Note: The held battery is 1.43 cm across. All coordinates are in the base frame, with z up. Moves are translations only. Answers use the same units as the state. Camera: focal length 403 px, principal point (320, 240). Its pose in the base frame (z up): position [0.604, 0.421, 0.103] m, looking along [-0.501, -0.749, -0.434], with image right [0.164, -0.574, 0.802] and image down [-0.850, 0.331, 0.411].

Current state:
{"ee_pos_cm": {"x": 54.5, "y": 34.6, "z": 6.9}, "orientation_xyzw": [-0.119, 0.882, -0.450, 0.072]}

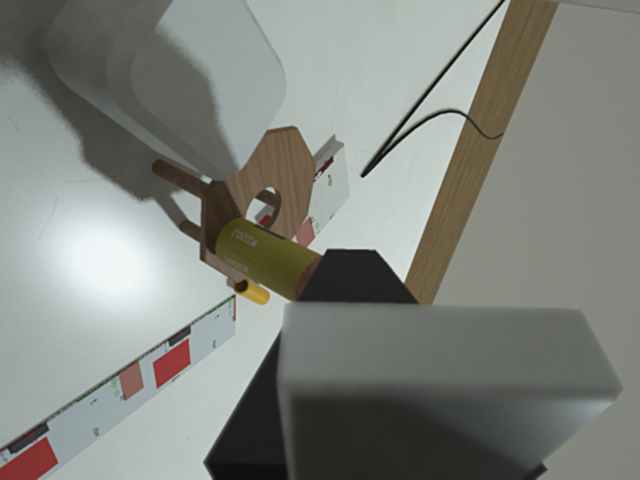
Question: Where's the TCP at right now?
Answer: {"x": 54.5, "y": 34.6, "z": 6.9}
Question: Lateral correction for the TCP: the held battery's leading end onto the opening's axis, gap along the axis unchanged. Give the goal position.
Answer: {"x": 54.9, "y": 33.1, "z": 6.9}
